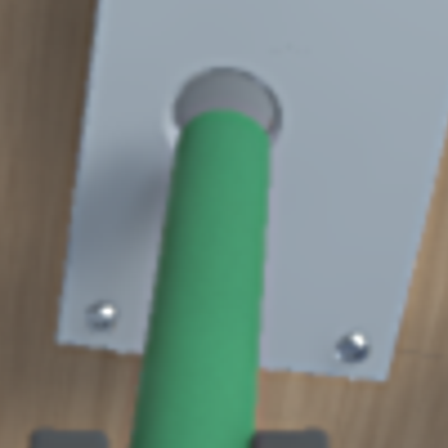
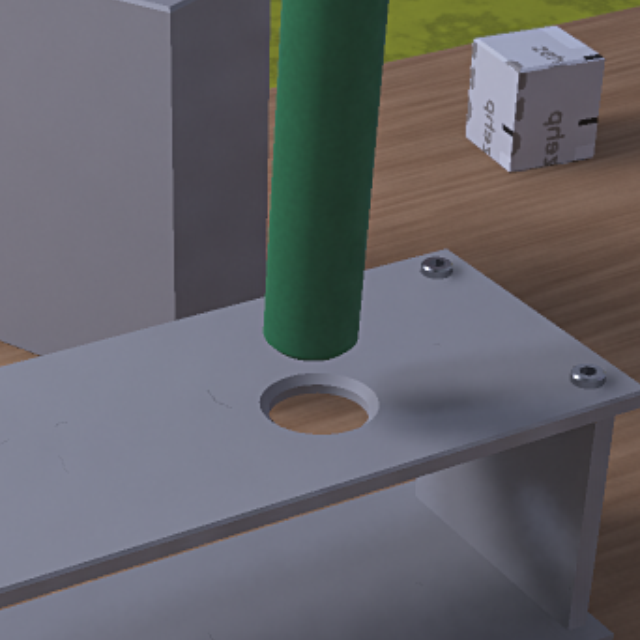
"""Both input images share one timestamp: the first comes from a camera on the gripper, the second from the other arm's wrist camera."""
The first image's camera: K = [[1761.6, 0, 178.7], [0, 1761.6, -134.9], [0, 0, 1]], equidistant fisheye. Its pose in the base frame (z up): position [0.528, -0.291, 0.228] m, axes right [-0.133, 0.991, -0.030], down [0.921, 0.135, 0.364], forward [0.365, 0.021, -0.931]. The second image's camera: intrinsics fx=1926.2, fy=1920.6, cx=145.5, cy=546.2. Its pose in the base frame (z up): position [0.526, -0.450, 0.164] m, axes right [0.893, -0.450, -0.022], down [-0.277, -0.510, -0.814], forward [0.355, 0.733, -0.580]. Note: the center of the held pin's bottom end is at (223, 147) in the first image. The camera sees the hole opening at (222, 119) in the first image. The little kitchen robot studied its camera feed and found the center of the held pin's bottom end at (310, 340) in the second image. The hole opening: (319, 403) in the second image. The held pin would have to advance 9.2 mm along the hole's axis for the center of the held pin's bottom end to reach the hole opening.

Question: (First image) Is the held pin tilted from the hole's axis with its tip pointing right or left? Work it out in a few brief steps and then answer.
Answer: Tip at (223, 147)
50 mm back along its center line: (194, 420)
If it were straight, that would be at (219, 418)
The difference has a component of 25.3 px left
At about 10.79 px/mm, that's 25.3 / 10.79 = 2.3 mm
Its rear end leans asin(2.3 / 50) = 3° that way, so its tip points right
Answer: Right
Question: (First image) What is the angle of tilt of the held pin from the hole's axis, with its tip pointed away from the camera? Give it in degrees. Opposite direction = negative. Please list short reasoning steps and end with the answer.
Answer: Tip at (223, 147)
50 mm back along its center line: (194, 420)
If it were straight, that would be at (219, 418)
The difference has a component of 3.5 px farther from the camera
At about 8.2 px/mm, that's 3.5 / 8.2 = 0.4 mm
Its rear end leans asin(0.4 / 50) = 0° that way
Answer: 0
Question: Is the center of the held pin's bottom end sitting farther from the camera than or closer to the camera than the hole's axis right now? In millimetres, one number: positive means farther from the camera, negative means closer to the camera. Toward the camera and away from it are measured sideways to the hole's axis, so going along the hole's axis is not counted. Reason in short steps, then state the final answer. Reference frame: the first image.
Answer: The first image: tip at (223, 147), hole at (222, 119)
The second image: tip at (310, 340), hole at (319, 403)
Let g be the gap along the axis, d the offset away from the first image's camera, and s the offset to the right in the first image
s ≈ 0.2 mm
In the first image it looks 3.2 mm out along the axis: 0.49 g + 0.87 d = 3.2
In the second image it looks 7.5 mm out along the axis: 0.86 g + 0.33 d + 0.4 s = 7.5
Solving: g = 9.2 mm, d = -1.5 mm
Answer: -1.5
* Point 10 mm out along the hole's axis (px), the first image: (221, 162)
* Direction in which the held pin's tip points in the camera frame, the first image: [0.08, -0.37, 0.93]
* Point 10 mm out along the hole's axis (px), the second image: (321, 331)
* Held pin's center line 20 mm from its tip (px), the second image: (321, 189)
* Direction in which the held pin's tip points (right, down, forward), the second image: [-0.01, 0.79, 0.61]
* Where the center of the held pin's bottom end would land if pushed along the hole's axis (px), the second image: (308, 406)
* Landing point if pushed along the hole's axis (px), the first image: (224, 108)
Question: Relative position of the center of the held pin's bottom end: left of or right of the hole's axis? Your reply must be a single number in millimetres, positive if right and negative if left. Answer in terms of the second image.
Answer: -1.3
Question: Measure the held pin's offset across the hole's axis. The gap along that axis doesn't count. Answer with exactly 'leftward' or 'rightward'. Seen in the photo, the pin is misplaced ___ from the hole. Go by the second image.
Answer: leftward
